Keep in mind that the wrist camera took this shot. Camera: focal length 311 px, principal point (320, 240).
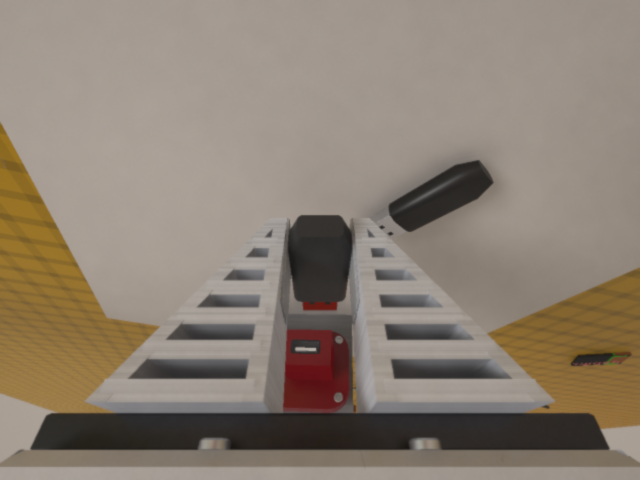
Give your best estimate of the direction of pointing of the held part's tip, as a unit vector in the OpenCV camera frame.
[0.00, 0.62, 0.79]

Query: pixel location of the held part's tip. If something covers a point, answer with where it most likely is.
(320, 304)

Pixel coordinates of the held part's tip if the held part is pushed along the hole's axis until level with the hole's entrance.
(327, 344)

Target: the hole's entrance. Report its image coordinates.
(305, 346)

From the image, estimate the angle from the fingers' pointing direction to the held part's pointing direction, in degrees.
90

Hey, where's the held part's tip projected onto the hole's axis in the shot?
(291, 307)

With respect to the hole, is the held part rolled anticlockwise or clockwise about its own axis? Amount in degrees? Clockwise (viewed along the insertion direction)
3° anticlockwise

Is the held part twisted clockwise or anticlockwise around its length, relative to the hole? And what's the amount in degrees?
3° anticlockwise

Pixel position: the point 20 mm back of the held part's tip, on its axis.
(320, 275)

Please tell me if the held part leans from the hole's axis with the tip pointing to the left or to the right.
Left

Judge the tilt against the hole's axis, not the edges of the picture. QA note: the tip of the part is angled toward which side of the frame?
Left

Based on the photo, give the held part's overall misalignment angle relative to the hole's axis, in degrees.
5
